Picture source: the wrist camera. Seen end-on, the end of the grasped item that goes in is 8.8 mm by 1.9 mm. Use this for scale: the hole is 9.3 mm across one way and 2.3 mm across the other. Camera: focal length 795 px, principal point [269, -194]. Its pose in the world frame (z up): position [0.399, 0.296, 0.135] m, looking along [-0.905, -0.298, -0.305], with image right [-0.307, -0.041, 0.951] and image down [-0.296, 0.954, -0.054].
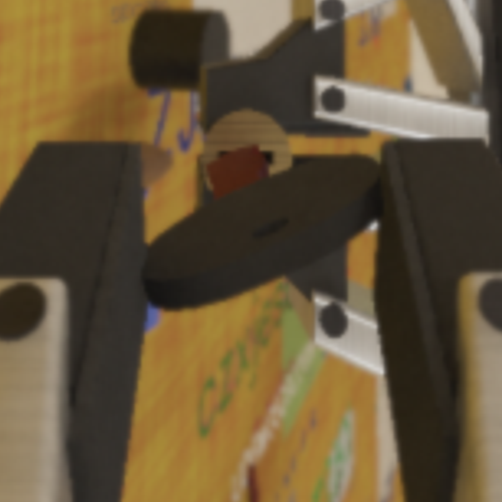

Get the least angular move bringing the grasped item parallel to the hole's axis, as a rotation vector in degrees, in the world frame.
[0, 6, -1]
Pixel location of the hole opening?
[246, 158]
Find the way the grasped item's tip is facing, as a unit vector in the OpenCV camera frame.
[-0.12, 0.26, 0.96]
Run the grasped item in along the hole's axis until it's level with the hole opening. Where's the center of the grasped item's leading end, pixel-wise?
[232, 156]
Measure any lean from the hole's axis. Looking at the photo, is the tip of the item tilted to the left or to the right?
To the left.
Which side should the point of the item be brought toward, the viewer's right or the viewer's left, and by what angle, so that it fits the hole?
The viewer's right, 6°
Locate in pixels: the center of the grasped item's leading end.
[232, 157]
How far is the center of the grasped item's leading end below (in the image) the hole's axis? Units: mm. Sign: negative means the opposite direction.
0
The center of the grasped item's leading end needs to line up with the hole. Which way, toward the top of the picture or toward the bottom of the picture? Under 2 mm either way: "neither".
neither
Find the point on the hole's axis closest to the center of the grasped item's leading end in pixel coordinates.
[246, 159]
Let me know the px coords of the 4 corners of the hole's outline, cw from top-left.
[217, 151], [274, 150], [274, 166], [217, 166]
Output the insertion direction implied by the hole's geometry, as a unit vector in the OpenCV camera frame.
[-0.02, 0.28, 0.96]
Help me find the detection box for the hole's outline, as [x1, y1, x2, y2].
[217, 150, 274, 166]
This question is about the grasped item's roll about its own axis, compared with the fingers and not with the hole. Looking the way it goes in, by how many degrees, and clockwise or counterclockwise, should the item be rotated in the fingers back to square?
It should be rotated 21° clockwise back to square.
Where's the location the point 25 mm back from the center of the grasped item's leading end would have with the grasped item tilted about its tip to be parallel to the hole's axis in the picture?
[227, 184]
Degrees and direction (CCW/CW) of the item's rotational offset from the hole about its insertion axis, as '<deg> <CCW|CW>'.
21 CCW
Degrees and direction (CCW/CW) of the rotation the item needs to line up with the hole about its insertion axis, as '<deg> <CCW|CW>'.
21 CW
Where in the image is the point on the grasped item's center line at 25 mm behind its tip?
[247, 188]
